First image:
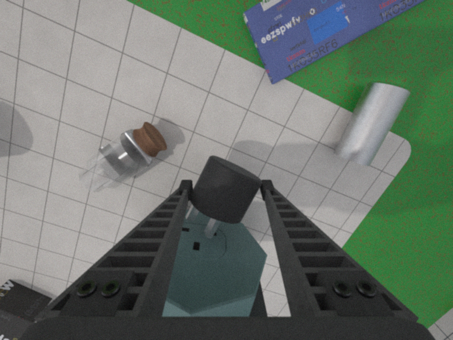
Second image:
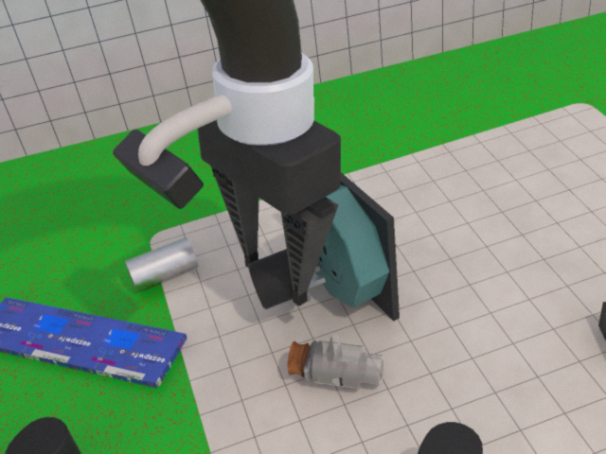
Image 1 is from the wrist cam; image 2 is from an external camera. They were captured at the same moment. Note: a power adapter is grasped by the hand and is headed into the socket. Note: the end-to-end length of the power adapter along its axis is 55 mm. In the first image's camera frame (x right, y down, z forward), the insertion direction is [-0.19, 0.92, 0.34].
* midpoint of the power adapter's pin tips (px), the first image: (204, 229)
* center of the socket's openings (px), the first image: (197, 239)
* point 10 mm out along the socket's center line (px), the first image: (199, 228)
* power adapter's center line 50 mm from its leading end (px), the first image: (234, 173)
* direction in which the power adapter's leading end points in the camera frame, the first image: [-0.45, 0.88, 0.15]
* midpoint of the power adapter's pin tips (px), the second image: (318, 262)
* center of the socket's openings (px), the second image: (325, 257)
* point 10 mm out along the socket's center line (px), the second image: (315, 262)
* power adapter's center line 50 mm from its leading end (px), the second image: (261, 284)
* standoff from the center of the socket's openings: 5.0 mm
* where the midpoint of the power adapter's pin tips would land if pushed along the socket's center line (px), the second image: (323, 259)
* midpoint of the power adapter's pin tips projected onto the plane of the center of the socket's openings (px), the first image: (203, 234)

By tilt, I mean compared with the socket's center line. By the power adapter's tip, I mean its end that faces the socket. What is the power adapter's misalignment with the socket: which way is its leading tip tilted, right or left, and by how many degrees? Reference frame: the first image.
Left, 16 degrees

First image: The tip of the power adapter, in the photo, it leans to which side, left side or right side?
left

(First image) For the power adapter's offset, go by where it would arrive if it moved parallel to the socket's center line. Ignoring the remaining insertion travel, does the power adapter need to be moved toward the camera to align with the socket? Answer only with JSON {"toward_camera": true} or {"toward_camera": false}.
{"toward_camera": true}

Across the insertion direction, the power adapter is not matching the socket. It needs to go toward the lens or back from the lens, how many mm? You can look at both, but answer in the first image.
Toward the lens, 6.4 mm.

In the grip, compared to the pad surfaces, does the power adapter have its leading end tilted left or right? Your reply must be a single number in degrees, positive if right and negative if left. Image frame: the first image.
-27

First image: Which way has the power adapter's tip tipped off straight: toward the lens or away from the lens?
Toward the lens, by 10°.

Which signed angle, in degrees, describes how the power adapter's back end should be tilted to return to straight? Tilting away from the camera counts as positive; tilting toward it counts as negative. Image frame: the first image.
-10°

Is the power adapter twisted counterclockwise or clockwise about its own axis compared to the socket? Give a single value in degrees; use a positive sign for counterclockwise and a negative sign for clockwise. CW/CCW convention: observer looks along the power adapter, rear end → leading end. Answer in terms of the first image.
19

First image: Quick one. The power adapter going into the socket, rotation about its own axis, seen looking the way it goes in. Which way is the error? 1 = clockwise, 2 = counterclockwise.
2

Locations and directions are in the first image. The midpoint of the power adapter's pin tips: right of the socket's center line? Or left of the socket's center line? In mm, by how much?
right, 3.9 mm

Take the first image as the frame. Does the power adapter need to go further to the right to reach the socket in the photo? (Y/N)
N

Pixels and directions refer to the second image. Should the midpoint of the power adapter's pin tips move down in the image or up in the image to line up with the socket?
up

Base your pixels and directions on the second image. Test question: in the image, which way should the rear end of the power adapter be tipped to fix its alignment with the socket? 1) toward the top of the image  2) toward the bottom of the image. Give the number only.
2

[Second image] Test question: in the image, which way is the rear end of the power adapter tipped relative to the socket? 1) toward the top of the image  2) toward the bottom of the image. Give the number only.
1
